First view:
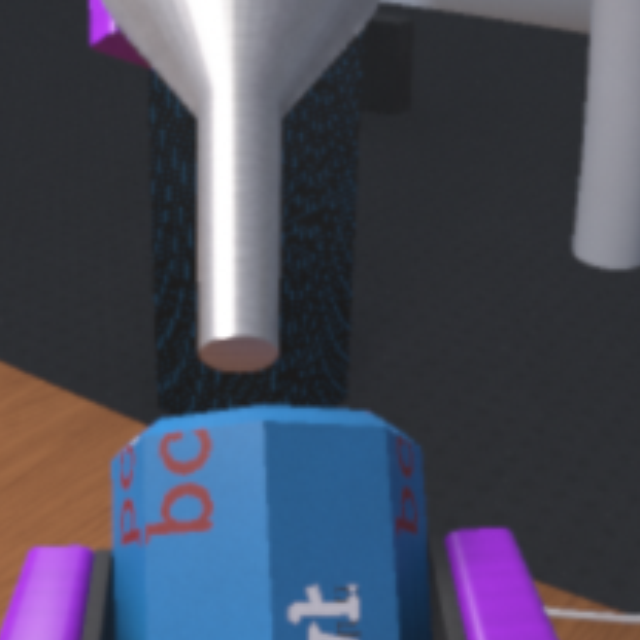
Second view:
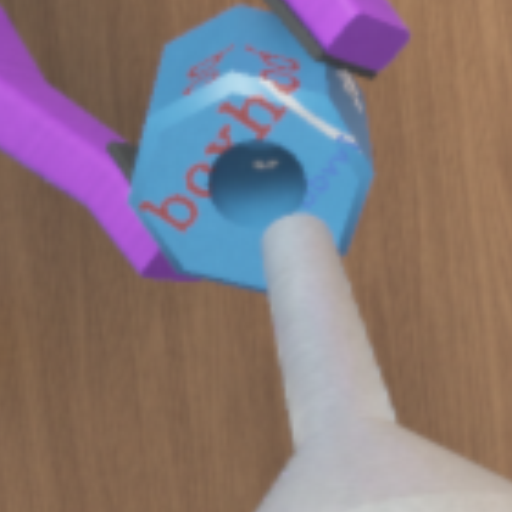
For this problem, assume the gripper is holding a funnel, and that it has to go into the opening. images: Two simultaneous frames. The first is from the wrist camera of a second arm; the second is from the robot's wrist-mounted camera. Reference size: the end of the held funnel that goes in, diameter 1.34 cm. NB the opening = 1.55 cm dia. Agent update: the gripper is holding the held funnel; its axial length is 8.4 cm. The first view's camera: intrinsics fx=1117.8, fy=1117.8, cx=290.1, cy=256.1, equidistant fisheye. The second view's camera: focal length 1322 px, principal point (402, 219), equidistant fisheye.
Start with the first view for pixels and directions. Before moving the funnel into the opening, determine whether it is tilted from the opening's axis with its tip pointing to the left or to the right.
left
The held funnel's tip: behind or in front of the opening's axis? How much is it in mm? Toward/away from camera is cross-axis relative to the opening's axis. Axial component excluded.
behind, 6.8 mm
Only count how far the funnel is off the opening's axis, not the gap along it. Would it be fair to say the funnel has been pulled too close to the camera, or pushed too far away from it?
pushed
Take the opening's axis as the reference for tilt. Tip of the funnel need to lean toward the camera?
No
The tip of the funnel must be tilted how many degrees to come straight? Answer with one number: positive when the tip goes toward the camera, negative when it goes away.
-12°
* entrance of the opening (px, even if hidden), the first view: (249, 438)
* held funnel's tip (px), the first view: (238, 353)
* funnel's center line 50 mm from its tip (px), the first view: (239, 80)
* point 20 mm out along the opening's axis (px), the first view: (244, 291)
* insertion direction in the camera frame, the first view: [0.05, 0.93, -0.36]
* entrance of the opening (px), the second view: (257, 184)
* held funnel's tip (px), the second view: (296, 243)
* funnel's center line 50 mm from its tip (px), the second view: (361, 491)
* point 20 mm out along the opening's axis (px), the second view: (254, 247)
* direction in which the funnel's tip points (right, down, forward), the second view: [-0.21, -0.58, 0.79]
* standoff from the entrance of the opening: 13.4 mm
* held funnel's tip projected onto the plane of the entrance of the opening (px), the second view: (296, 202)
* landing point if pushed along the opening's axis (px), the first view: (241, 449)
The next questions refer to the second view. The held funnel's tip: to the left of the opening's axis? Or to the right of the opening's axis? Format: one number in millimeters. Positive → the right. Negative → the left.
6.2
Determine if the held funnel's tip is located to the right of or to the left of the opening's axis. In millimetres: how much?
right, 6.2 mm
